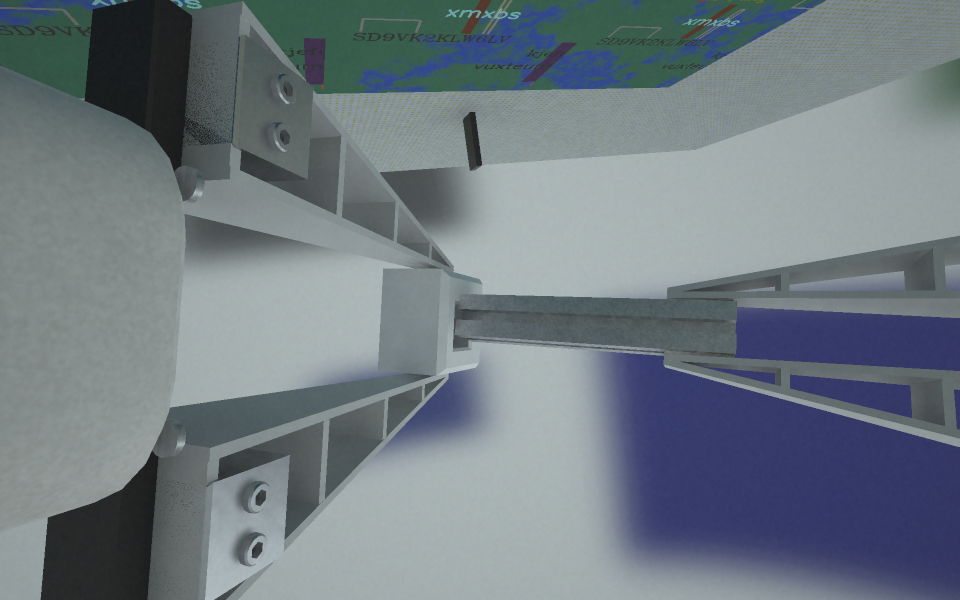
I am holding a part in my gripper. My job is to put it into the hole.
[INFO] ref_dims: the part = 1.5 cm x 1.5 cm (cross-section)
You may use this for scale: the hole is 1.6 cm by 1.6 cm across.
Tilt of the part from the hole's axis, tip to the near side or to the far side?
Far side
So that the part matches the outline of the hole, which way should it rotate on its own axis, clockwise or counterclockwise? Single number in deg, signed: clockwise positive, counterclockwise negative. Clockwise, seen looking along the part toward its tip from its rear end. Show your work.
Across its tip, its midline runs from [463, 338] to [469, 298]
Matched to the hole, that would run from [465, 338] to [467, 298]
So it's rolled about 11° clockwise
Answer: -11
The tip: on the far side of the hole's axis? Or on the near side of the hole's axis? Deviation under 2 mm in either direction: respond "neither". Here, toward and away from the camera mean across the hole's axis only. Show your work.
Tip at [466, 318], hole at [463, 326]
Gap along the axis ≈ 0.8 mm
Pushed straight in, it lands at [464, 318]
Its miss has a component of 0.1 px to the far side
Scale that way ≈ 1.05 px/mm
Offset = 0.1 / 1.05 = 0.1 mm
Answer: neither
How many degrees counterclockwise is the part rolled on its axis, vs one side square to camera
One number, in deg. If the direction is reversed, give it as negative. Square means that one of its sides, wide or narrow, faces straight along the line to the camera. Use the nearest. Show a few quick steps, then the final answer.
Across its tip, its midline runs from [463, 338] to [469, 298]
Square to the camera, that would run from [465, 338] to [467, 298]
So it's rolled about 11° clockwise
Answer: -11
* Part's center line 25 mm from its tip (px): [530, 321]
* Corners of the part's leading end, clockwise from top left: [460, 293], [477, 303], [472, 341], [454, 334]
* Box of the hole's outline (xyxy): [454, 303, 472, 348]
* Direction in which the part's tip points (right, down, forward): [-0.90, -0.03, 0.43]
